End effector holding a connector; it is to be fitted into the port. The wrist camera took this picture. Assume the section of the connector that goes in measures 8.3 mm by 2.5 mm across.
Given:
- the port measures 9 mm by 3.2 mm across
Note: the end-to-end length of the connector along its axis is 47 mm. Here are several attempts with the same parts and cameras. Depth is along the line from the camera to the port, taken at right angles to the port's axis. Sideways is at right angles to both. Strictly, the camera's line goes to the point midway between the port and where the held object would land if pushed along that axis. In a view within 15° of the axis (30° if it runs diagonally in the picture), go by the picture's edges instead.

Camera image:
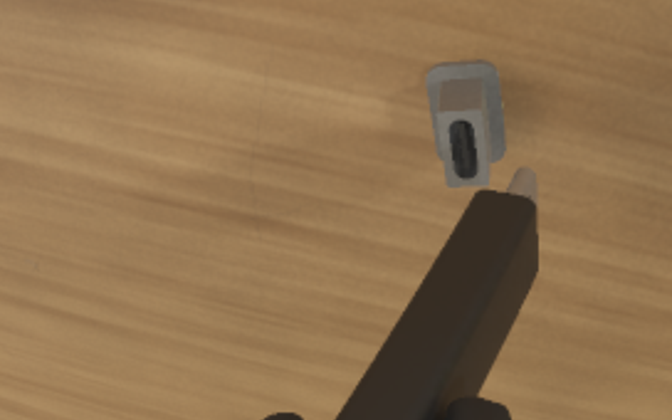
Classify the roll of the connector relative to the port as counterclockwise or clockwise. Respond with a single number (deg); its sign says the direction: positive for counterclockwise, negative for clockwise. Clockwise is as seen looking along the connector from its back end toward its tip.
-2

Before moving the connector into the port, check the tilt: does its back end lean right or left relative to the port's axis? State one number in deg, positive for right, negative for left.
-18

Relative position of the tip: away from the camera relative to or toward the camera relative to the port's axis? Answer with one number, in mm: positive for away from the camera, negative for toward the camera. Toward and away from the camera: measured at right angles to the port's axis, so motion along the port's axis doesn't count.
0.0

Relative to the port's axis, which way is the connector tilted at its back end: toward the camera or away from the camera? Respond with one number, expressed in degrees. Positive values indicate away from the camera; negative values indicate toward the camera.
3

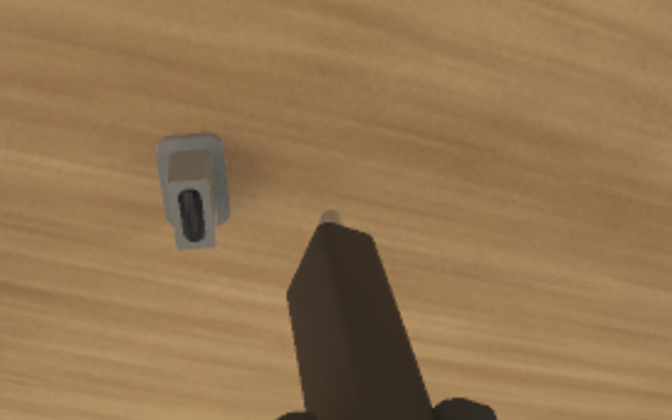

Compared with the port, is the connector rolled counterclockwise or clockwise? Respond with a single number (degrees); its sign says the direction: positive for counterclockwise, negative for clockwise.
-25

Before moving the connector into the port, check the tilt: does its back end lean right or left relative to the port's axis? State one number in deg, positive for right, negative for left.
2

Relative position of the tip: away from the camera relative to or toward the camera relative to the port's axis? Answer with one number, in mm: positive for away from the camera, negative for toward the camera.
-3.2

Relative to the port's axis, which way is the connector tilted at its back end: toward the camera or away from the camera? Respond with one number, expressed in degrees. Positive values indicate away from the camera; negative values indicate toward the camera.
-6

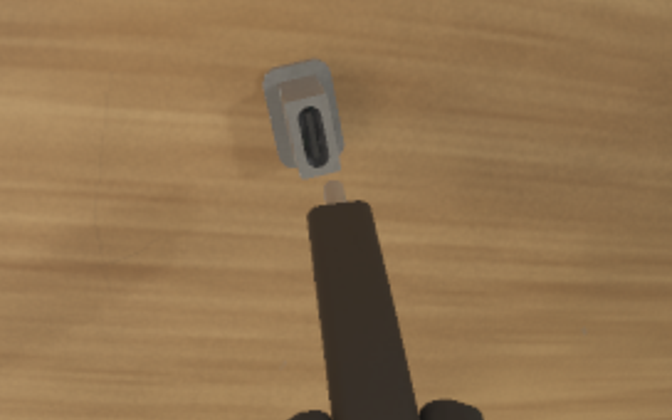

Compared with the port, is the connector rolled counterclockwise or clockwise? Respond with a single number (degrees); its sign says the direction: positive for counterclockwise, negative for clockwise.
-4

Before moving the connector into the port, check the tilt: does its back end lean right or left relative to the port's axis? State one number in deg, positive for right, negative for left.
-6

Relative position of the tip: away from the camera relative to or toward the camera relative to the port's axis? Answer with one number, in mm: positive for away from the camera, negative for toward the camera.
4.2

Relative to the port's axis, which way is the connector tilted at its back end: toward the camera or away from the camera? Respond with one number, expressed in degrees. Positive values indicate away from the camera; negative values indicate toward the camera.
5

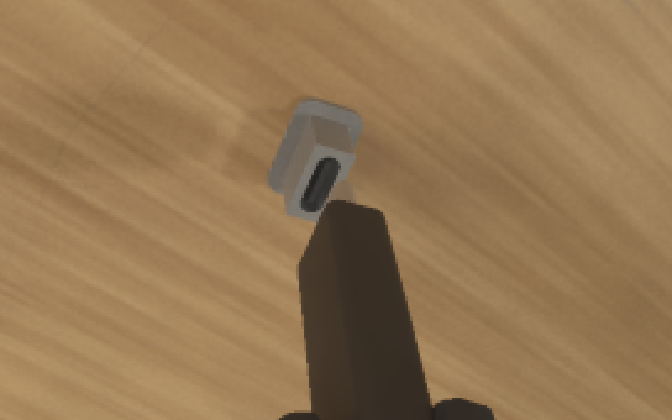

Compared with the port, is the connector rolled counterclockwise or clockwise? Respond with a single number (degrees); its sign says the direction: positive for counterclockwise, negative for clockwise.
1

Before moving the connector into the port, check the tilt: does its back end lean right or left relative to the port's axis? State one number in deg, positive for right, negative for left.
0

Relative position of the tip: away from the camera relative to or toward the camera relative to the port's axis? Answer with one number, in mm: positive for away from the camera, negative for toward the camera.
-1.5

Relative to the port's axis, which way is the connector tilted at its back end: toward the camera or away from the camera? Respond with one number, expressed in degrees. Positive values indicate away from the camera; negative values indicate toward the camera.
0

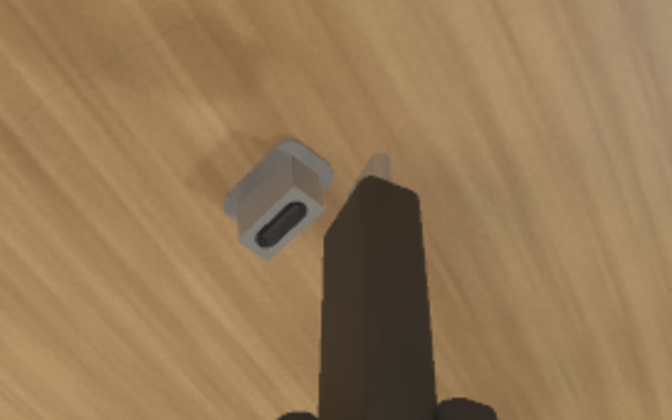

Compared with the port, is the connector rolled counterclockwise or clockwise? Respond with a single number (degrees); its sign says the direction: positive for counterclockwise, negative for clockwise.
18

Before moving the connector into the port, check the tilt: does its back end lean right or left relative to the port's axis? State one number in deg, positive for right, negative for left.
-7

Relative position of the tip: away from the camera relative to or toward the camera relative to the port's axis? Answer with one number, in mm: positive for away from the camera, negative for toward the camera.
-9.4

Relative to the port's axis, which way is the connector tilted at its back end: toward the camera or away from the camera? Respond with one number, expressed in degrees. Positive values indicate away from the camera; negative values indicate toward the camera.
6

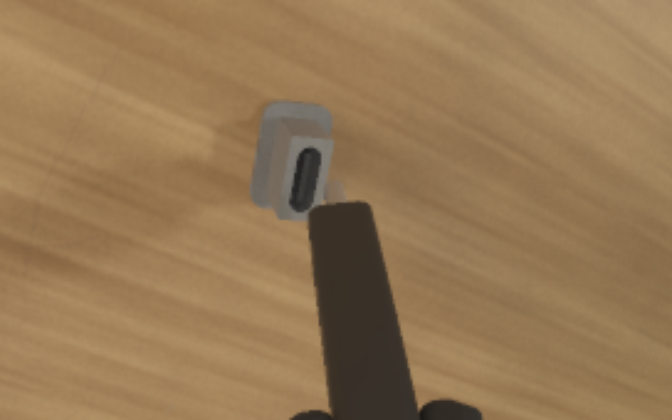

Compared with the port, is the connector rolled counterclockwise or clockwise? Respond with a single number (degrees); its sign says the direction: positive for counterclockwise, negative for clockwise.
17

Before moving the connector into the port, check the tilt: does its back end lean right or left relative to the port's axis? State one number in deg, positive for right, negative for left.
-9

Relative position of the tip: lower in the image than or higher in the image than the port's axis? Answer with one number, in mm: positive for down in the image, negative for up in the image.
1.2

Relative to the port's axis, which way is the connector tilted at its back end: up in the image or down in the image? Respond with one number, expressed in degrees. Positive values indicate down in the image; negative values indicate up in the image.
10

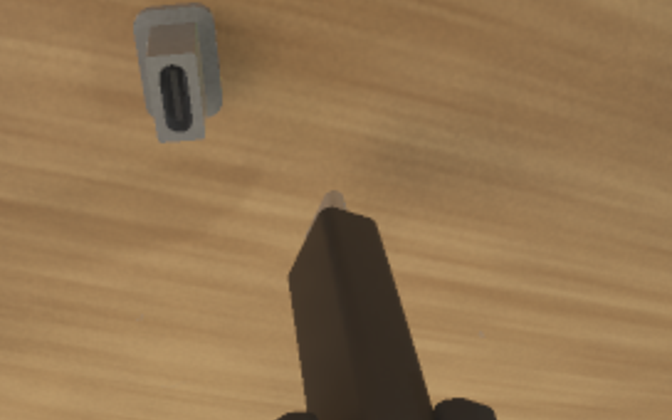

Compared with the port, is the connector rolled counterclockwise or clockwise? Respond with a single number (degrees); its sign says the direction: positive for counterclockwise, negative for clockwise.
-25

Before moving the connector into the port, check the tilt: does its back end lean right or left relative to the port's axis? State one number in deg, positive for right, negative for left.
2

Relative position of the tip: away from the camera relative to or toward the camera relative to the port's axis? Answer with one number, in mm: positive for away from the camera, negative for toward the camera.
16.6

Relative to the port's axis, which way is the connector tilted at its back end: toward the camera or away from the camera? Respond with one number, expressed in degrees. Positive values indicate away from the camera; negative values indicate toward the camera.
-5

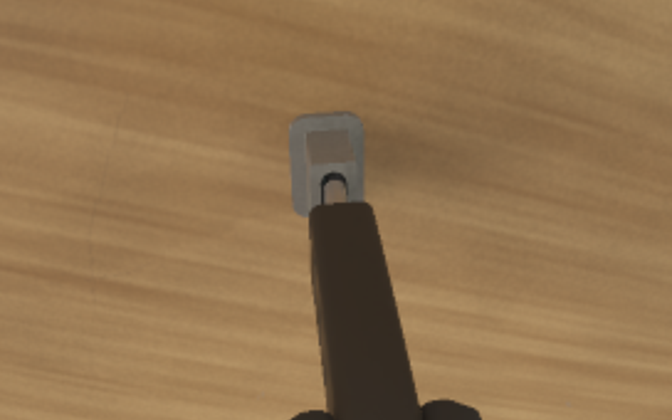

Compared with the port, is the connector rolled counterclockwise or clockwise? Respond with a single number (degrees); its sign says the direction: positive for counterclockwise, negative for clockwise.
0

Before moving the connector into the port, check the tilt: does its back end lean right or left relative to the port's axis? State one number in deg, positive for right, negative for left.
0

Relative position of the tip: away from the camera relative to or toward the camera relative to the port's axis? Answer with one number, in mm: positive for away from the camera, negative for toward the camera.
0.0

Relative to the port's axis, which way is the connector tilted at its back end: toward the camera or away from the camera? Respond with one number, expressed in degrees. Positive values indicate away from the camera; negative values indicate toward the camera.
0
